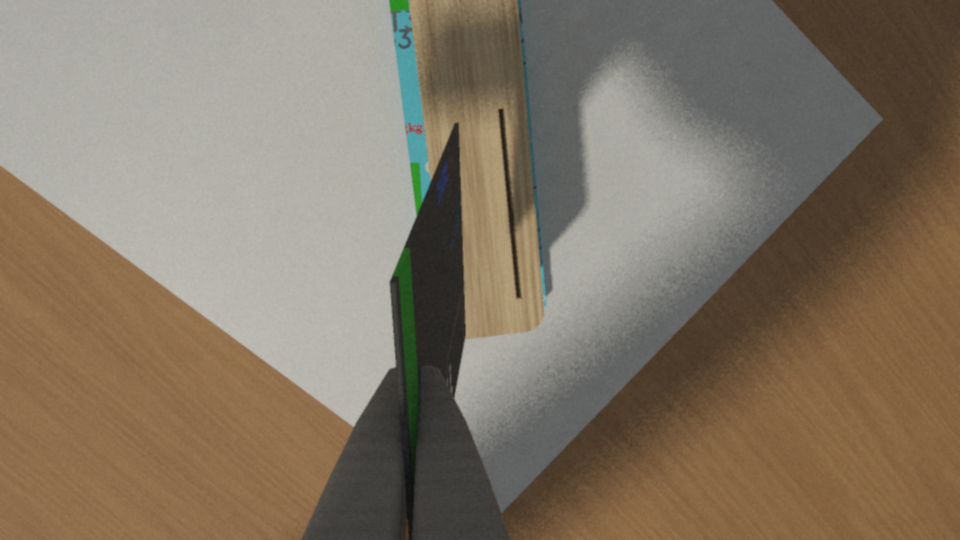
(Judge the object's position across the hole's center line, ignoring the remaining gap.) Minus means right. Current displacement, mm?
16.2 mm

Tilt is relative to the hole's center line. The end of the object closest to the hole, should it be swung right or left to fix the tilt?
It should be swung left.

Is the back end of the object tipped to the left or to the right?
left

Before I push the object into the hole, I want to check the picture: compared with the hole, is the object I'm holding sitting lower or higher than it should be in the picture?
higher

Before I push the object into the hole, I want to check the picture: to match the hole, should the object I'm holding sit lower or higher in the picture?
lower

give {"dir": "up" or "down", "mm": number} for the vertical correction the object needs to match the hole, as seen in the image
{"dir": "down", "mm": 0.7}

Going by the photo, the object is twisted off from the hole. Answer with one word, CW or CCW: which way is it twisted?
CW

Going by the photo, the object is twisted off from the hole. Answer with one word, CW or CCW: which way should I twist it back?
CCW

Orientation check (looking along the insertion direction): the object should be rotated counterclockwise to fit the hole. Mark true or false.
True

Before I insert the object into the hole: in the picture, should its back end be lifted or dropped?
Lifted

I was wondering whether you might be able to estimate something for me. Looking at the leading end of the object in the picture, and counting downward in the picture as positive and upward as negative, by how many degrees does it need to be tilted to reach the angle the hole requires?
+8°
